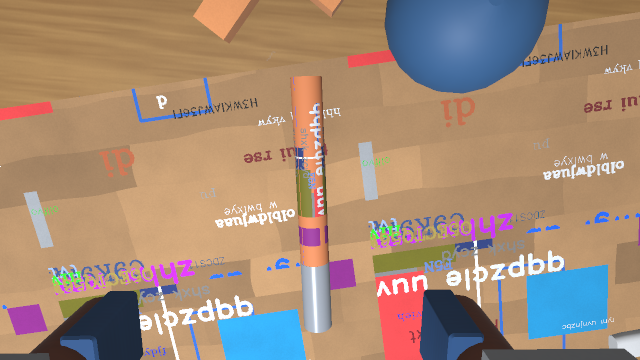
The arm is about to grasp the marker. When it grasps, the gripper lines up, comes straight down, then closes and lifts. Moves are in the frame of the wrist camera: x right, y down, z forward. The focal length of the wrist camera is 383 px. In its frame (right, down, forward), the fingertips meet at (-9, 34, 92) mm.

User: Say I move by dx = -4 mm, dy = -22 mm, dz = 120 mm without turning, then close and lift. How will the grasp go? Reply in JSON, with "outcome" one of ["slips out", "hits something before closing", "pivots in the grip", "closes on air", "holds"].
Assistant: {"outcome": "holds"}
